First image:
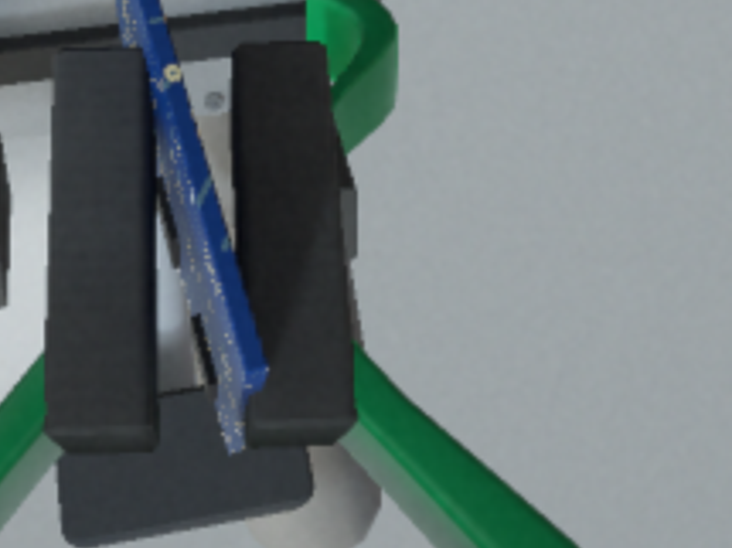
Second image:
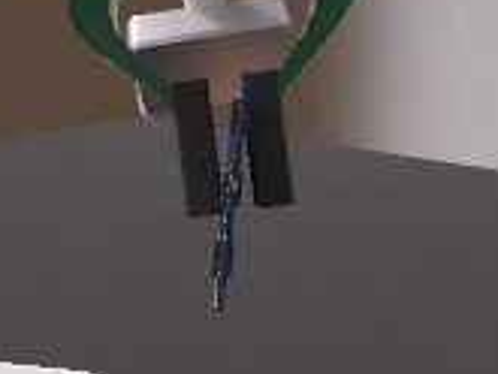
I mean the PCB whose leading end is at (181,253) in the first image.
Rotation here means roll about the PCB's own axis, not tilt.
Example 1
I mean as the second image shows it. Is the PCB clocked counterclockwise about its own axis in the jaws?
No

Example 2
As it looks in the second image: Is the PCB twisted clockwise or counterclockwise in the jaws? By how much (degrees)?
Clockwise, 14.5°
